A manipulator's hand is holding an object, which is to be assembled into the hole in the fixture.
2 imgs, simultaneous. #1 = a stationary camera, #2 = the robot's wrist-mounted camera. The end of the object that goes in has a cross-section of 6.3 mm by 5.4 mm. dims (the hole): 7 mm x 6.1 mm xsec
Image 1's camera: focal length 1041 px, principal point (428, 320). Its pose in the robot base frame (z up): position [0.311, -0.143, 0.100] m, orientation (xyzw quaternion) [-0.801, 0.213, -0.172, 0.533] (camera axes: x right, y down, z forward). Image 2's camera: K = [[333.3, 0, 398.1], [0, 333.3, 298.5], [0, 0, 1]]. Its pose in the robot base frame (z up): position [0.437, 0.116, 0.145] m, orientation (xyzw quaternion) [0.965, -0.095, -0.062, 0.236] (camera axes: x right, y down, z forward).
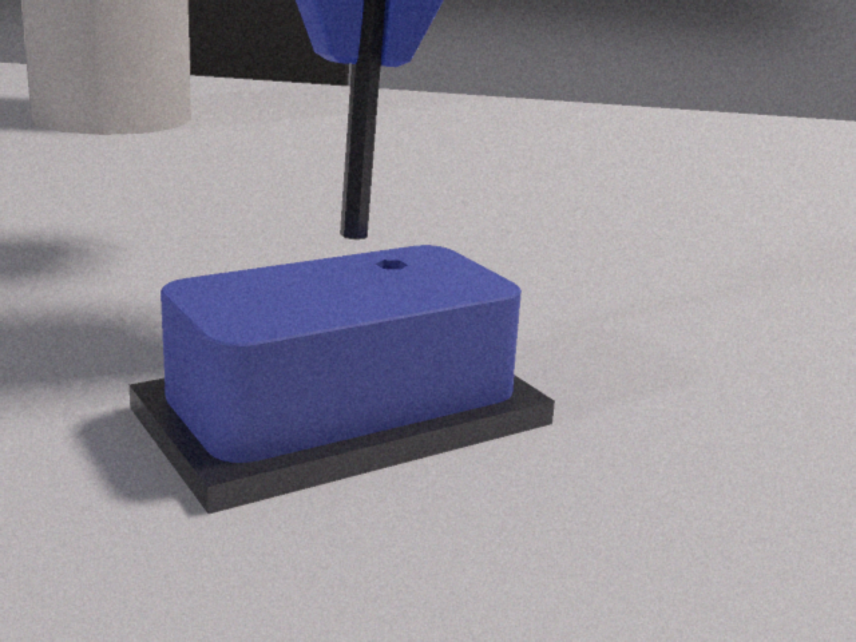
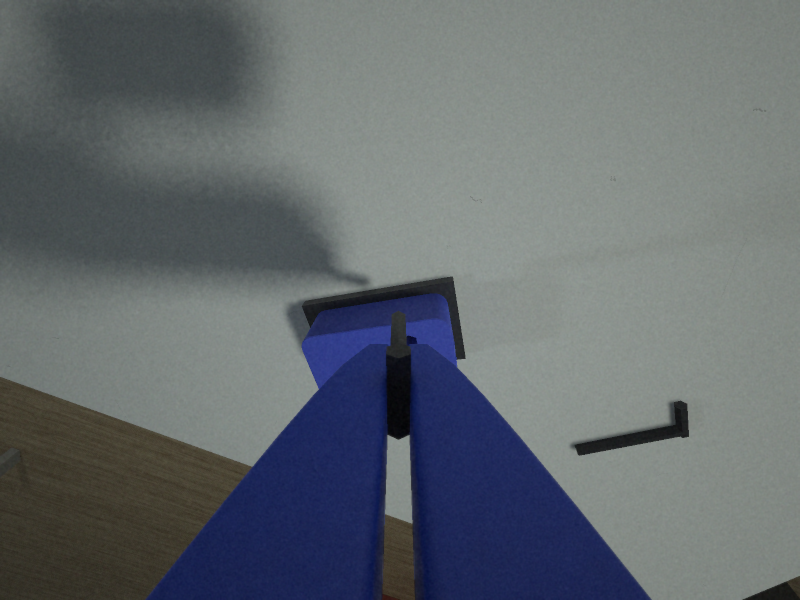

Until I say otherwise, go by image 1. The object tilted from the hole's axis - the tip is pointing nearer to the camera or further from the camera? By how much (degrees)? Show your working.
If it were straight, the object would be seen about 72° from end-on
It's seen about 78° from end-on
Its rear end leans 78 - 72 = 6° further from the camera, so its tip points nearer to the camera
Final answer: nearer, 6°
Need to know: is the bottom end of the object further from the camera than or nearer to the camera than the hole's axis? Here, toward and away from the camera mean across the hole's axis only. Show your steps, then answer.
Image 1: tip at (353, 237), hole at (391, 264)
Image 2: tip at (398, 317), hole at (409, 342)
Let g be the gap along the axis, d the offset away from image 1's camera, and s the offset to the right in image 1
s ≈ -8.4 mm
In image 1 it looks 5.6 mm out along the axis: 0.95 g + 0.32 d + 0.01 s = 5.6
In image 2 it looks -9.5 mm out along the axis: 0.58 g - 0.79 d + 0.2 s = -9.5
Solving: g = 2.1 mm, d = 11.5 mm
Final answer: further
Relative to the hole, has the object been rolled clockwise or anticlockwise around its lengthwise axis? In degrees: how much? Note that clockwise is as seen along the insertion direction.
clockwise, 12°
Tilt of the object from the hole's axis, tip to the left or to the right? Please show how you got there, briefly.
Tip at (353, 237)
30 mm back along its center line: (363, 98)
If it were straight, that would be at (356, 99)
The difference has a component of 6.6 px to the right
At about 4.78 px/mm, that's 6.6 / 4.78 = 1.4 mm
Its rear end leans asin(1.4 / 30) = 3° that way, so its tip points to the left
Final answer: left
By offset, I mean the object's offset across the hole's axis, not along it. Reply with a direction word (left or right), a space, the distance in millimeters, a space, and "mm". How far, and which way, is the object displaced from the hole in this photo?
left 8.4 mm
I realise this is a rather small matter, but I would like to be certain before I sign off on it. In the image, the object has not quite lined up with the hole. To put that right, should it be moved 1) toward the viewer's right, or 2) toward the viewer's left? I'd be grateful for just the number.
1
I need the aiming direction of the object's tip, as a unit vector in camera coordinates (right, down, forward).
[-0.09, 0.96, 0.27]
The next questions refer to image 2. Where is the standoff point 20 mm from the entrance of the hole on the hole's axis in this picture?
(407, 373)
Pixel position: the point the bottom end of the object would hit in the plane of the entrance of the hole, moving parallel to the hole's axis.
(398, 314)
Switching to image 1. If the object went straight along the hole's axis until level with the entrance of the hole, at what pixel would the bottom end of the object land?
(353, 246)
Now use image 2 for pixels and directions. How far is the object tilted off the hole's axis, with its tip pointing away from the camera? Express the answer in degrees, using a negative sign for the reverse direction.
5
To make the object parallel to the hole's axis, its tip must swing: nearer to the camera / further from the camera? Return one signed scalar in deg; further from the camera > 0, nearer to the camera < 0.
-5
